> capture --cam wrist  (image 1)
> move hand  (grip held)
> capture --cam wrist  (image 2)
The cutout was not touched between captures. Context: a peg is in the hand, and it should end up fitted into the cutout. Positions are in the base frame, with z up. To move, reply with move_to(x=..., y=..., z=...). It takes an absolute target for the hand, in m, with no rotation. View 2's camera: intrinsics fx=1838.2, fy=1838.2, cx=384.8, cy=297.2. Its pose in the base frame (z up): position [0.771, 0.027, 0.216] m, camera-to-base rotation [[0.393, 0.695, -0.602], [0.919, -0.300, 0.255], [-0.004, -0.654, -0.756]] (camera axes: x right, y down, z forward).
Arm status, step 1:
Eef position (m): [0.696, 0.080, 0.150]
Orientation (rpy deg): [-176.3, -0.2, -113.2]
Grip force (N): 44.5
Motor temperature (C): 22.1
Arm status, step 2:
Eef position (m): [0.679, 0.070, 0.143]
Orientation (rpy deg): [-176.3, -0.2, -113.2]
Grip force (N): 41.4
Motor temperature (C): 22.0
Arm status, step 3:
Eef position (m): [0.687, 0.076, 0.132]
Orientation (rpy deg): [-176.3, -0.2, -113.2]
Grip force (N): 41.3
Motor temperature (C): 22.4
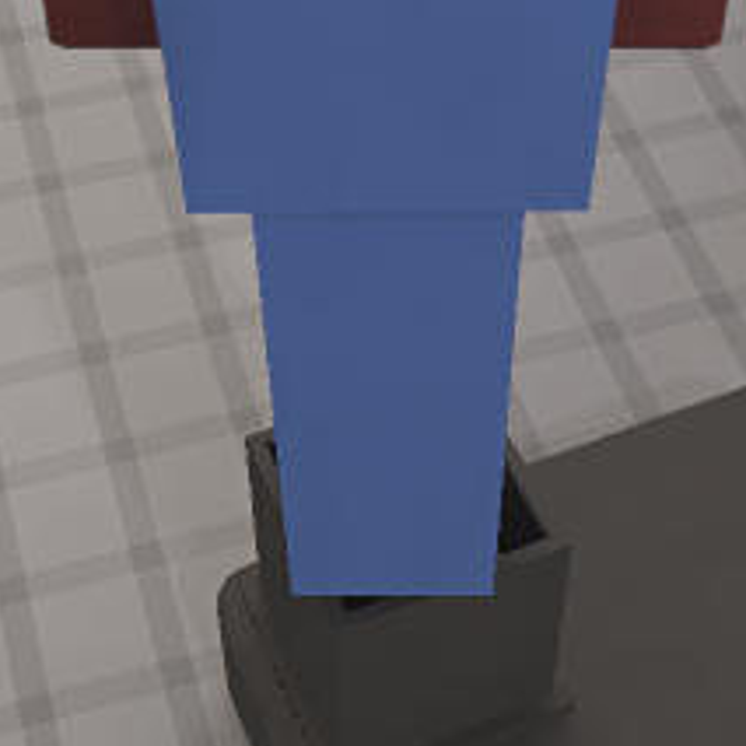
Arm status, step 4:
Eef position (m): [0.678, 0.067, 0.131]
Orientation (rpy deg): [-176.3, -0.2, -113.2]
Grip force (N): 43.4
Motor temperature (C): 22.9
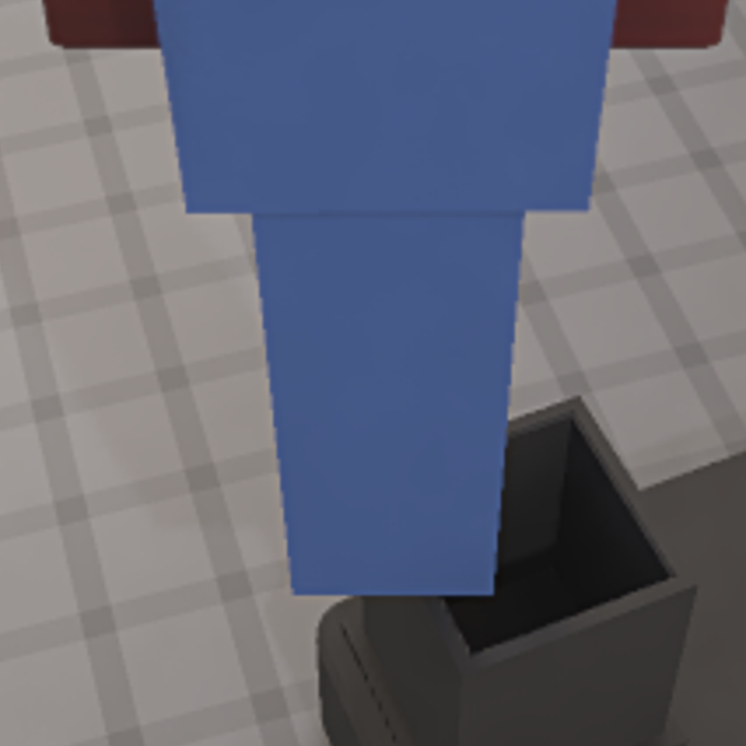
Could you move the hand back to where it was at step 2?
move_to(x=0.679, y=0.070, z=0.143)

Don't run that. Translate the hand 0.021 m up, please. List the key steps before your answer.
Now at [0.678, 0.067, 0.131]
Move by [0.000, 0.000, 0.021]
x: 0.678 + 0.000 = 0.678
y: 0.067 + 0.000 = 0.067
z: 0.131 + 0.021 = 0.152
Final answer: move_to(x=0.678, y=0.067, z=0.152)
